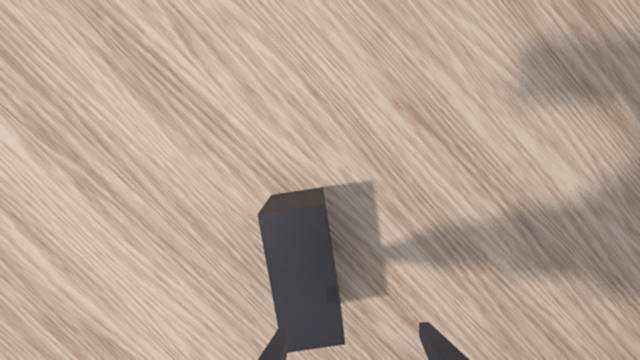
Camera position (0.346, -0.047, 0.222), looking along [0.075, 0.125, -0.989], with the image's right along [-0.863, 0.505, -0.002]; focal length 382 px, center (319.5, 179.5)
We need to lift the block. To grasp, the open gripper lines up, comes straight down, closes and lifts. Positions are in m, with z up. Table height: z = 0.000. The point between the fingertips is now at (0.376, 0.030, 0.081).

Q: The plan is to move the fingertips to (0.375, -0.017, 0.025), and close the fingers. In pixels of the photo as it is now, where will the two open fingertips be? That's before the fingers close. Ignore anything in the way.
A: (252, 204) and (351, 200)

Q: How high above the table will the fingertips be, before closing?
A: 0.025 m

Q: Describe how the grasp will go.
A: It's held firmly, and lifts cleanly.
